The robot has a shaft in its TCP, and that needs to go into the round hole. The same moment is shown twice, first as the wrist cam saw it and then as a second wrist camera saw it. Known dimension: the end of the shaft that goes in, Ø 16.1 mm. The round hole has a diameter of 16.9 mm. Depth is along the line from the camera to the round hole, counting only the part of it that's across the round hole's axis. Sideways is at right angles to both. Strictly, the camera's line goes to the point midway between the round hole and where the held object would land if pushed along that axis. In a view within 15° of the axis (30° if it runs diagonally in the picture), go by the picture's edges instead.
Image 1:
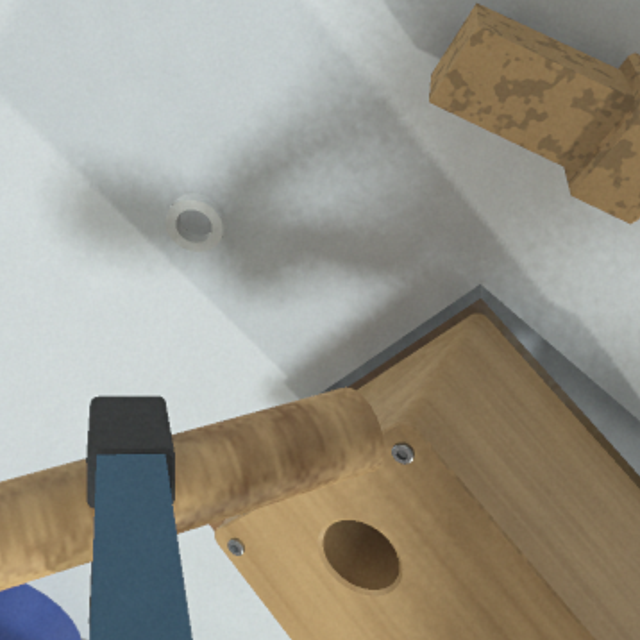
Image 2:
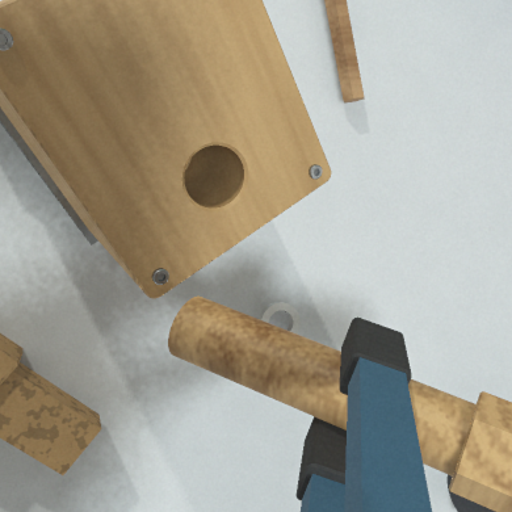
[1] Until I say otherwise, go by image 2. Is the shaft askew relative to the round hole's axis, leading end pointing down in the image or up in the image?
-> Up
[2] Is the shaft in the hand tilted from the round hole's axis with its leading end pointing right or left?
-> Left
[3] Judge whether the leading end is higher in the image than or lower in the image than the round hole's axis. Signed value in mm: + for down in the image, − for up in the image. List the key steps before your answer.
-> Leading end at (188, 326), round hole at (216, 177)
Gap along the axis ≈ 11.2 mm
Pushed straight in, it lands at (173, 309)
Its miss has a component of 120.7 px down in the image
Scale that way ≈ 3.53 px/mm
Offset = 120.7 / 3.53 = 34.2 mm
Final answer: +34.2
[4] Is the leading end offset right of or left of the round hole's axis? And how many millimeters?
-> 15.4 mm left
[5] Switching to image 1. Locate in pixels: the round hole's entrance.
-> (358, 557)
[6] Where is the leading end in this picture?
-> (356, 429)
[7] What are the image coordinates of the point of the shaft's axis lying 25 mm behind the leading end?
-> (237, 464)
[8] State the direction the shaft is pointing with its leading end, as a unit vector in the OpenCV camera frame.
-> [0.93, -0.18, 0.33]
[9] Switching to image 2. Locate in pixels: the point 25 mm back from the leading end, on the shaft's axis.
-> (274, 361)
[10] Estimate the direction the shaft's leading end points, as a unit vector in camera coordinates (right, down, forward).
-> [-0.91, -0.30, 0.28]
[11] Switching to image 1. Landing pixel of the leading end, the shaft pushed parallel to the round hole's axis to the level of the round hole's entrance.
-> (375, 404)
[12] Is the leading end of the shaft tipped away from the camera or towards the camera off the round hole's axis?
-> Towards
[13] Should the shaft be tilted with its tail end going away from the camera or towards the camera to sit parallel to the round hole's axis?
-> Towards
